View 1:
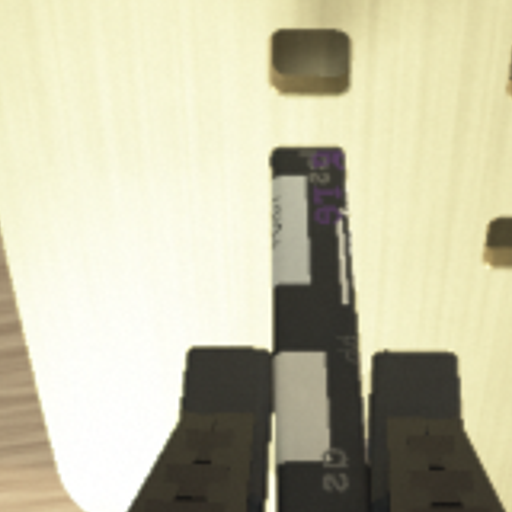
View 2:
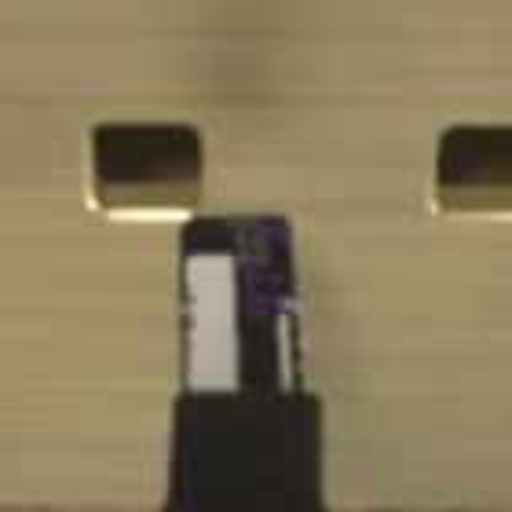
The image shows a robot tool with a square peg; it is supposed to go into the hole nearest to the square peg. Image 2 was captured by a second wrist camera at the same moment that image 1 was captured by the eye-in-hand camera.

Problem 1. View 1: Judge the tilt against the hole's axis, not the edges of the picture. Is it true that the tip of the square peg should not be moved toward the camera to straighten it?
Yes
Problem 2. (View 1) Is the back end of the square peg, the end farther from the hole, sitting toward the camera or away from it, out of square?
Away from it
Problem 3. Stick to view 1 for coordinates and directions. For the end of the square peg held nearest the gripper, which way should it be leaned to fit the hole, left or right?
left
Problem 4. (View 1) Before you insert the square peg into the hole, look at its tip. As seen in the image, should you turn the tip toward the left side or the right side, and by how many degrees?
The right side, 3 degrees
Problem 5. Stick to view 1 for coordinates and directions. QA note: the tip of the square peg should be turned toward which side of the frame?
Right
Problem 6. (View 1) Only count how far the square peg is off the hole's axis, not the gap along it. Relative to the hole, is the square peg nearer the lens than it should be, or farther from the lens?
Farther
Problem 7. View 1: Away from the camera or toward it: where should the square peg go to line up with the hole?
Toward it
